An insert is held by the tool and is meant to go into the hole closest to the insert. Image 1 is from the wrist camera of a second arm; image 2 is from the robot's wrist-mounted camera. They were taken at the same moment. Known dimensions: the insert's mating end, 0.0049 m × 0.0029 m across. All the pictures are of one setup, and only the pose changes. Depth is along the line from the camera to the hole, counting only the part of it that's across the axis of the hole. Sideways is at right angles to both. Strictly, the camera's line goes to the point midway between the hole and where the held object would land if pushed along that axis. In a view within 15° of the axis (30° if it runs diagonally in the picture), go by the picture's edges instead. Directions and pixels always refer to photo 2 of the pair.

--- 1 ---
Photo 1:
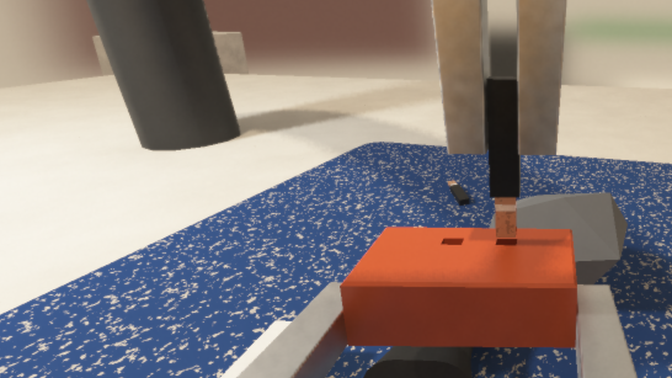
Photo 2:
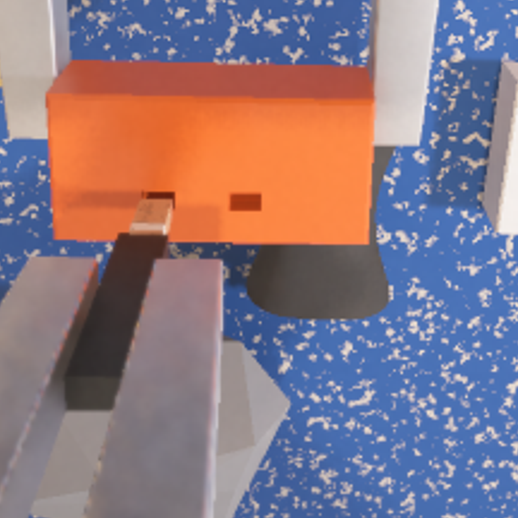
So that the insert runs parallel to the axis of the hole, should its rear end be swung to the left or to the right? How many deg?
0.0 degrees

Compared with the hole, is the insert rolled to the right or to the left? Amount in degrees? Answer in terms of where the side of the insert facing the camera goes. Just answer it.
0.0 degrees

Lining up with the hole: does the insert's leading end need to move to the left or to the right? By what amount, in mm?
0.0 mm

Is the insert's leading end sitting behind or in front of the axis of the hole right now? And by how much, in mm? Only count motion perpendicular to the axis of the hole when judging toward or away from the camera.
0.0 mm

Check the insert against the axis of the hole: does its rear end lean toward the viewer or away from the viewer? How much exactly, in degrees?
0.0 degrees

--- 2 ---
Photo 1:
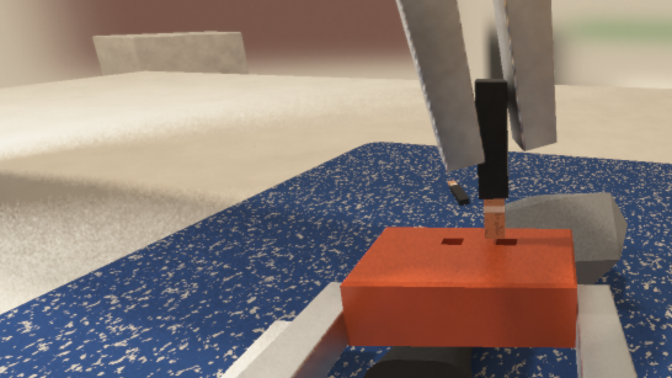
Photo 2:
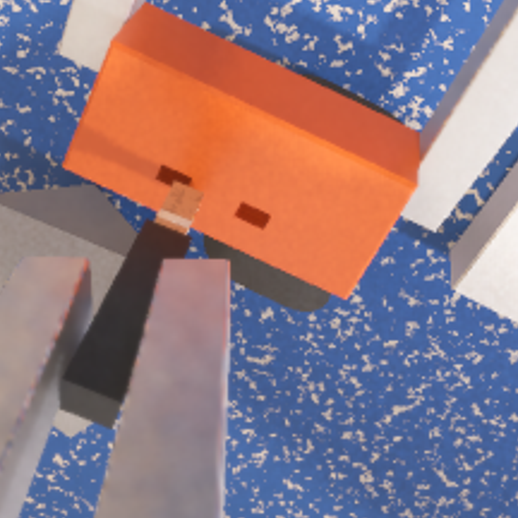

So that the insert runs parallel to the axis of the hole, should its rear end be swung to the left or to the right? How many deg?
0.0 degrees

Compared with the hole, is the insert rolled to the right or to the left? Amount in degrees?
left, 4.1 degrees

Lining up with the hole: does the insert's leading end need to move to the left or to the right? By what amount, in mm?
left, 2.9 mm

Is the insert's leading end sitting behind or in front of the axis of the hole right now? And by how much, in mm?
behind, 0.4 mm

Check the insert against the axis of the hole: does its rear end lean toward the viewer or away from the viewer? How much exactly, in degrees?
toward, 0.1 degrees

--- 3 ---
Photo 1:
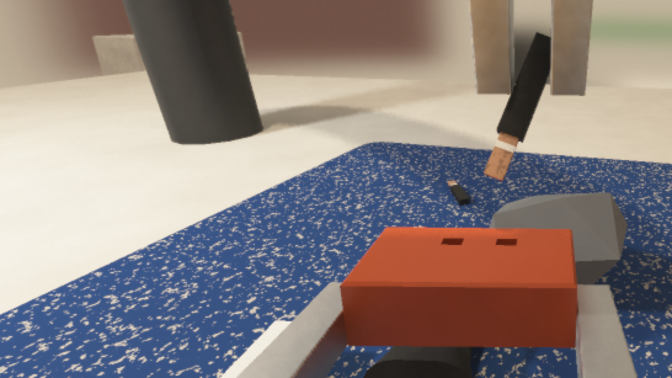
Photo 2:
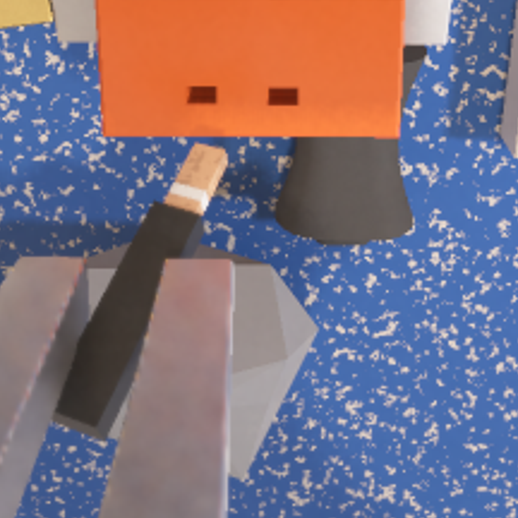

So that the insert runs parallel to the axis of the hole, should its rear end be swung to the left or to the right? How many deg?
right, 12.1 degrees

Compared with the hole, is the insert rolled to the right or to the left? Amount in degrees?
right, 0.9 degrees

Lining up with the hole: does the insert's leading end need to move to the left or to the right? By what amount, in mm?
left, 3.7 mm

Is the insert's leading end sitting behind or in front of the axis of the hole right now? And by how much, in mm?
behind, 1.4 mm

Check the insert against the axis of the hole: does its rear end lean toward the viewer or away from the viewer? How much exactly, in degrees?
away, 33.0 degrees
